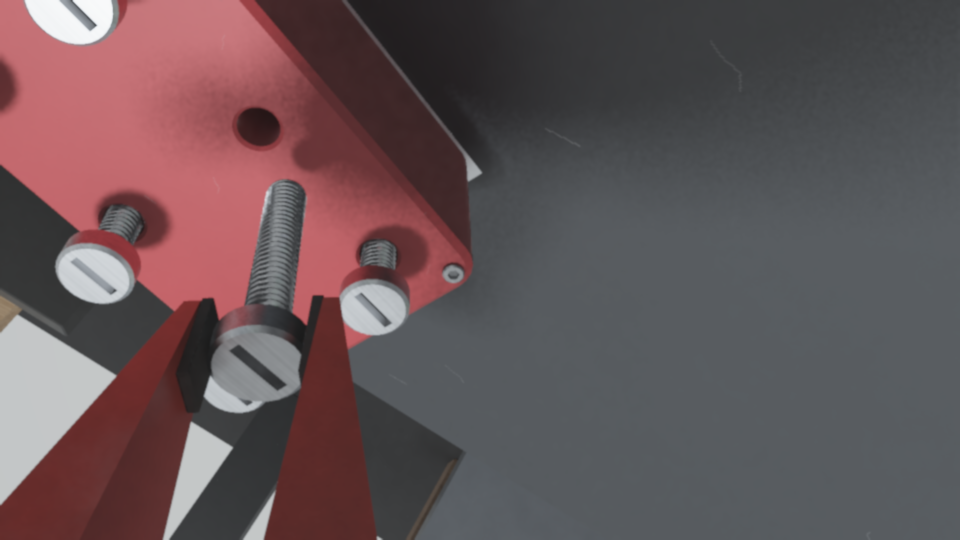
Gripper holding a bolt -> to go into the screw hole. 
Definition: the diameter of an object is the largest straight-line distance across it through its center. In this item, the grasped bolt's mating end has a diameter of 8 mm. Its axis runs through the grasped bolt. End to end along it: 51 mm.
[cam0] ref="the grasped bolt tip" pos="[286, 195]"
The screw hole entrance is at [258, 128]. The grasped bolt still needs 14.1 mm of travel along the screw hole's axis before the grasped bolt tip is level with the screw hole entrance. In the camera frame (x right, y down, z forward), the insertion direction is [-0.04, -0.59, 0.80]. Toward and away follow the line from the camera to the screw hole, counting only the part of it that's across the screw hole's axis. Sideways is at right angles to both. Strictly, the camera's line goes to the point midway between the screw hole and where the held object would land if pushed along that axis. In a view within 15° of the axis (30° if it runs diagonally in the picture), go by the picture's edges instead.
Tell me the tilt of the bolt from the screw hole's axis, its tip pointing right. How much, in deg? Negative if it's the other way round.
-3
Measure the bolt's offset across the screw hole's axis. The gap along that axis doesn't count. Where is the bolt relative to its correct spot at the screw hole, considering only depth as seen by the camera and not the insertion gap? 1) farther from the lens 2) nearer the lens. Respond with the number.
1
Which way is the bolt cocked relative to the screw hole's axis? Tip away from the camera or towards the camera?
Away
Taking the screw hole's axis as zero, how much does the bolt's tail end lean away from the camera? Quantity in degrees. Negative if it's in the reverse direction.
-2
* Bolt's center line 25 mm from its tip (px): [275, 267]
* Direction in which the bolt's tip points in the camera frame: [-0.10, -0.57, 0.81]
